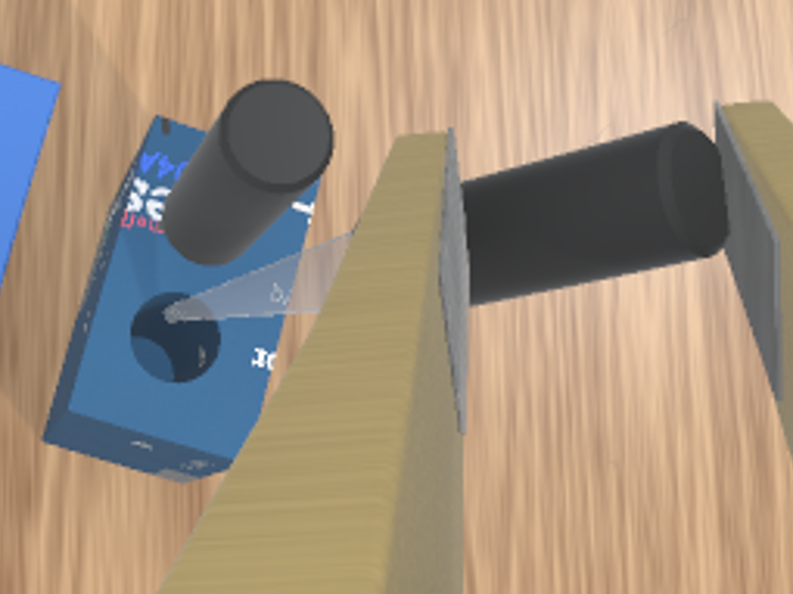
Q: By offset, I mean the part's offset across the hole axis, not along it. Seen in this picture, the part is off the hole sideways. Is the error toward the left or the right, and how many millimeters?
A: Toward the left, 1.7 mm

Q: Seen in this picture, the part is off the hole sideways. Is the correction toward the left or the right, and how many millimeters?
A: Toward the right, 1.7 mm

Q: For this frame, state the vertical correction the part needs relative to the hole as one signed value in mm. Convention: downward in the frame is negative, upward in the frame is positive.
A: -2.9 mm

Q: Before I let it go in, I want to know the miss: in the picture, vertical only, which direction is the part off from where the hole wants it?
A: Up

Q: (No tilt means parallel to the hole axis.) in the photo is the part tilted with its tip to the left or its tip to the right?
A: left

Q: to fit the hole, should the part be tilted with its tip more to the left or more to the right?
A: right

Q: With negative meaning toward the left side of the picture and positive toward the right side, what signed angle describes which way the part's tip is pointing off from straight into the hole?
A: -28°
